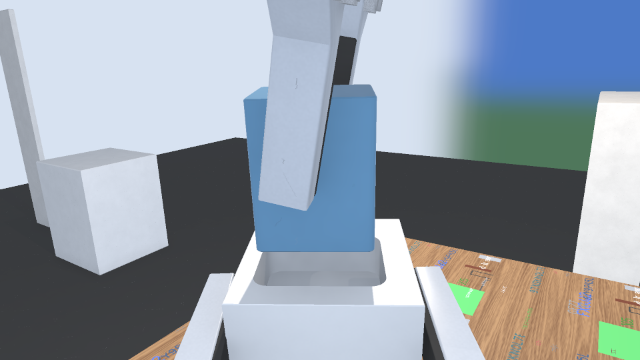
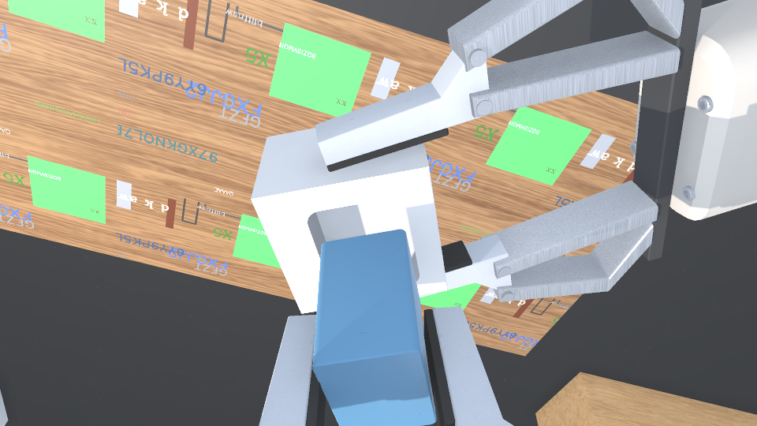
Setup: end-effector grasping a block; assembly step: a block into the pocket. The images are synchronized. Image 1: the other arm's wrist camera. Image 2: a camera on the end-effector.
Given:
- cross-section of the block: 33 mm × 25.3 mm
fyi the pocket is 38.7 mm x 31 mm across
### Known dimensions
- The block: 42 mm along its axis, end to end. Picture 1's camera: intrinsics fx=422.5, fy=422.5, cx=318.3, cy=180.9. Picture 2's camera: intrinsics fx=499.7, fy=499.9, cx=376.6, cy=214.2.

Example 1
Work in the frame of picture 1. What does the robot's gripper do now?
It's lined up and straight, so push it straight in.
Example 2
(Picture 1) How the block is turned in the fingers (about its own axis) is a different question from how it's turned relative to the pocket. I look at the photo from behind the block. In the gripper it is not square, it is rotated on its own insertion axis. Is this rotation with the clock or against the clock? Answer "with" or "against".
against
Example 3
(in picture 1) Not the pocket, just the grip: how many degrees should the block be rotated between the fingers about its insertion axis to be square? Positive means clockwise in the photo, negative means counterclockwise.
9°
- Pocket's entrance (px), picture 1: (321, 258)
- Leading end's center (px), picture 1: (317, 232)
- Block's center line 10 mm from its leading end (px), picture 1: (316, 201)
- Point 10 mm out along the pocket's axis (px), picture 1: (320, 229)
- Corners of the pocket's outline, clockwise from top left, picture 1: (268, 235), (379, 235), (387, 286), (250, 285)
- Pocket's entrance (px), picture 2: (366, 251)
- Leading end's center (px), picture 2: (373, 273)
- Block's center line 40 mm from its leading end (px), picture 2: (378, 389)
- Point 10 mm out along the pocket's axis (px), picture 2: (367, 273)
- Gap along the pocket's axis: 10.0 mm
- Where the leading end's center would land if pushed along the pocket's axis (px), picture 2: (372, 251)
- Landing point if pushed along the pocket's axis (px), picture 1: (318, 260)
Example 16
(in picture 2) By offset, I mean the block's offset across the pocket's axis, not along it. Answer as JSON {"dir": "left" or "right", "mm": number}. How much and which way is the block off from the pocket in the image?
{"dir": "right", "mm": 1.9}
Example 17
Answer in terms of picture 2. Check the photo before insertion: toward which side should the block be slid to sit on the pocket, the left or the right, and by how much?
The left, 1.9 mm
